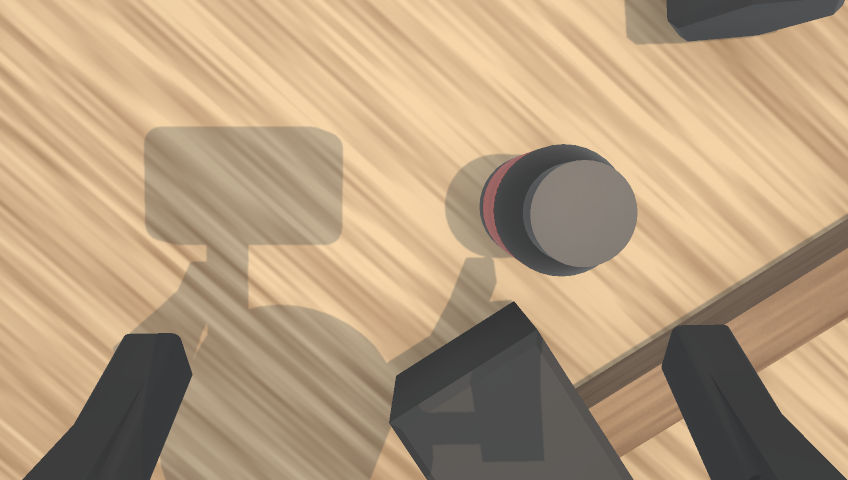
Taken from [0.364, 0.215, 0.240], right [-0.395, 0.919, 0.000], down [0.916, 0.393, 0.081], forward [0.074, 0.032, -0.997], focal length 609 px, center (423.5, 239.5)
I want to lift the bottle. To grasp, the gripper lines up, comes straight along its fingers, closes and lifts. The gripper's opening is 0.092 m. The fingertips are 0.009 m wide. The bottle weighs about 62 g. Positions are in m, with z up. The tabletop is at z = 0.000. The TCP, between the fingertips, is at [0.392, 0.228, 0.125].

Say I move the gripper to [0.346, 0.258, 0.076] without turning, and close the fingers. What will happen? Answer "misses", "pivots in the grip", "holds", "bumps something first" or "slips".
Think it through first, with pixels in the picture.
Open fingertips: [424, 195] and [766, 189]
Their height above the table: 0.076 m
Way in: clear.
The fingers overlap it by 0.009 m from their tips.
Width at the pads: 0.028 m
Once gripped, the pads press on it head-on.
Weight: about 62 g
Center of mass: [548, 208]
The pads can hold that.
Answer: holds
